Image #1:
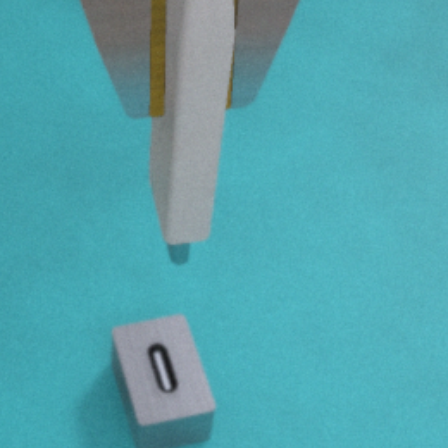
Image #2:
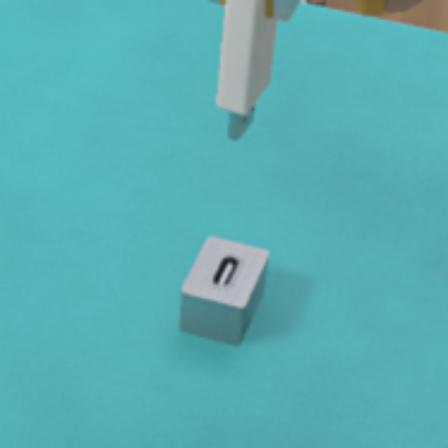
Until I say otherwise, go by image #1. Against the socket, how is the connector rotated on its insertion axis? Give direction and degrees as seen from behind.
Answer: Clockwise 5°
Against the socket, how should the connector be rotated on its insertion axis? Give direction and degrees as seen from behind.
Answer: Anticlockwise 5°
